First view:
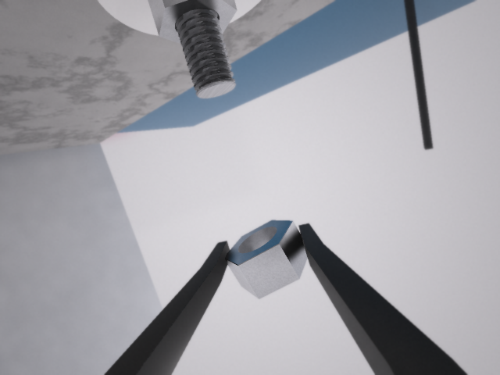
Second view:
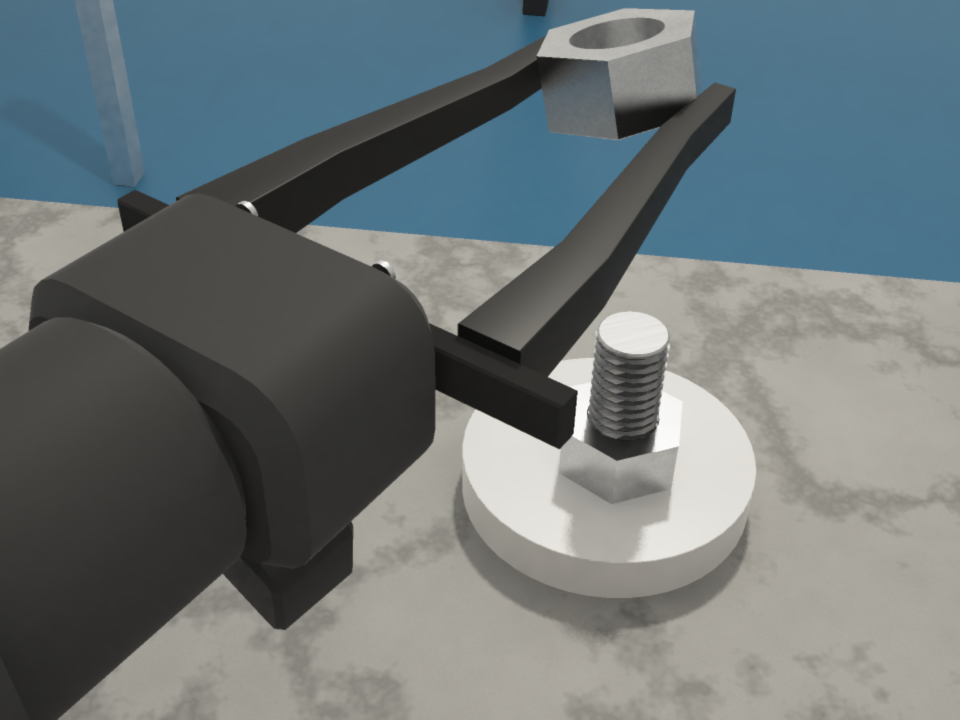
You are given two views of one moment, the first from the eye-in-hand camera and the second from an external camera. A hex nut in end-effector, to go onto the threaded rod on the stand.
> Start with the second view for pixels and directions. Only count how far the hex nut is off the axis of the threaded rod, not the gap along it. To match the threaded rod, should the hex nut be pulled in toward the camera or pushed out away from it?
Pushed out
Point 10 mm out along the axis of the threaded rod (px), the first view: (221, 109)
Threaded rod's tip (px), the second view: (633, 332)
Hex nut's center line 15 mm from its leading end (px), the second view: (619, 53)
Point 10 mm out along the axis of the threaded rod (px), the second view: (636, 307)
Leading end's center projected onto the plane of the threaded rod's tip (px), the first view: (213, 82)
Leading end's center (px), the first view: (257, 239)
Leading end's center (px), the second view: (626, 109)
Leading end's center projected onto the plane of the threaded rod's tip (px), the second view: (600, 356)
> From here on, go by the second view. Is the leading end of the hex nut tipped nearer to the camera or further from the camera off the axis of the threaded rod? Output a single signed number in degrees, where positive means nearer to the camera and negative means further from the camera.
7.2
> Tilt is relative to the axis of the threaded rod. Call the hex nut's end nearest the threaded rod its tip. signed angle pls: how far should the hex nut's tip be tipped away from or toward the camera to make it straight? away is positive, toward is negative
+7.2°
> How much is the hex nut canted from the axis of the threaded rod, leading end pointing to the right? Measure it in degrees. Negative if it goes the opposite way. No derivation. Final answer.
12.9
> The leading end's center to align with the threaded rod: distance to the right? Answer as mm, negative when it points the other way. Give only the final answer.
9
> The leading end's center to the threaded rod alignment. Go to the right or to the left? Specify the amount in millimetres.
9 mm right
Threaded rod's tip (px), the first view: (216, 91)
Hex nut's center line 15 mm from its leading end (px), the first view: (270, 261)
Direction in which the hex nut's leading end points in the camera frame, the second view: [0.19, 0.85, 0.50]
